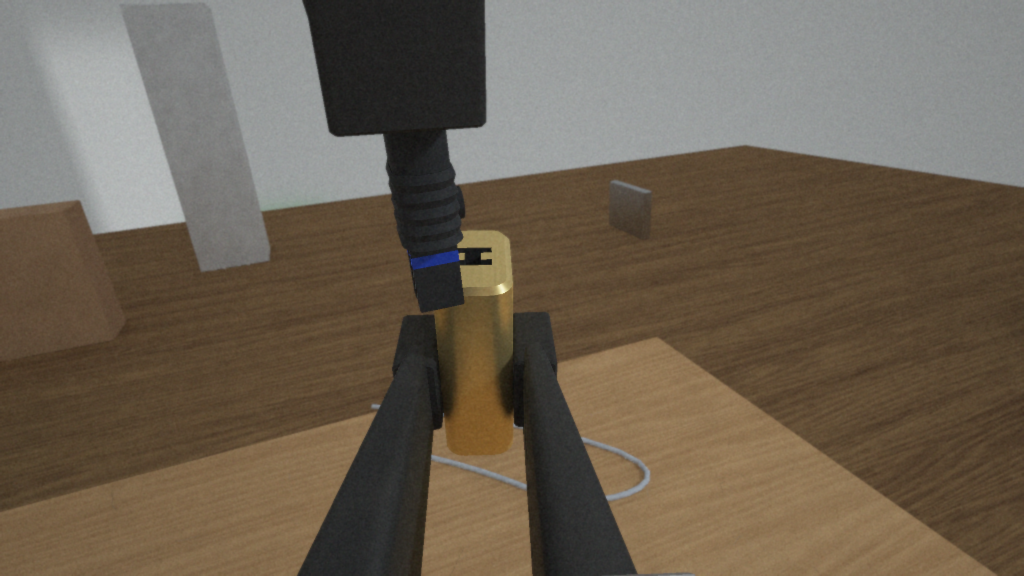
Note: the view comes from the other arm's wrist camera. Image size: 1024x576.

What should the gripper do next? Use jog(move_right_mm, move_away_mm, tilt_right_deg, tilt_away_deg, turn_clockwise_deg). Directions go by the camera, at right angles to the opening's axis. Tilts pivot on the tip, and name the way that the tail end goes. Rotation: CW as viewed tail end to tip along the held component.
jog(6.6, 15.9, 3, -3, 15)

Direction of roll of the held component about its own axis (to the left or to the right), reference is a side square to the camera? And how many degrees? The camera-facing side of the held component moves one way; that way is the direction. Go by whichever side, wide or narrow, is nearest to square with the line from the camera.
Right, 6 degrees

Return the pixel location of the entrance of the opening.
(472, 256)

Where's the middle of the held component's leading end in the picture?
(439, 298)

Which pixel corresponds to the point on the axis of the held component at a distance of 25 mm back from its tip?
(416, 152)

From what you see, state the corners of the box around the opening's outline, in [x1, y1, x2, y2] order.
[452, 247, 491, 265]

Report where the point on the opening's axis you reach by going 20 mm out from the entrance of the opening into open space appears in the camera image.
(467, 156)

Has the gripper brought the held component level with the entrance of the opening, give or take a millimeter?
Yes

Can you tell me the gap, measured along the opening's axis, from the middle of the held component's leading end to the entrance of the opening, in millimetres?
0.5 mm

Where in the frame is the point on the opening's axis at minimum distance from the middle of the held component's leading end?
(472, 253)

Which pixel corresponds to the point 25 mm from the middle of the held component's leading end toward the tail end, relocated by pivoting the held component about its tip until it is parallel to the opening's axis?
(426, 153)
